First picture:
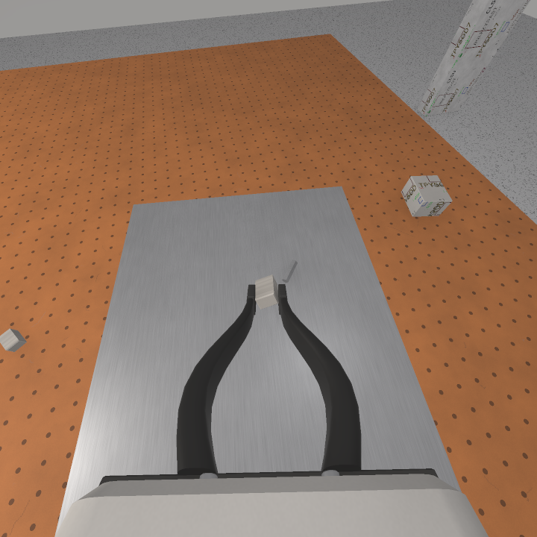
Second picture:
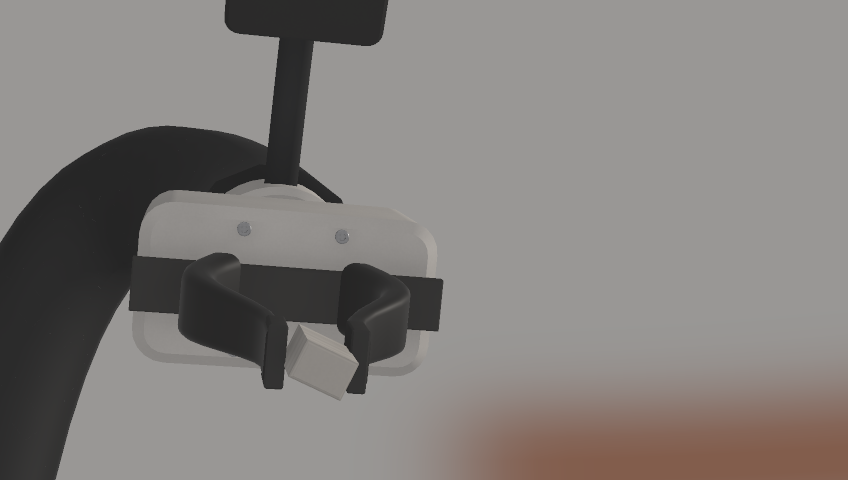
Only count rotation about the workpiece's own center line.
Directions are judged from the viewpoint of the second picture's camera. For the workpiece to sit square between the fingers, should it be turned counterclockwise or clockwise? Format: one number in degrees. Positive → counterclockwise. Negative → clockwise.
22
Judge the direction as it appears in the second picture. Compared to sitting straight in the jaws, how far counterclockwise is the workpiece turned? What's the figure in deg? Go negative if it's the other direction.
-22
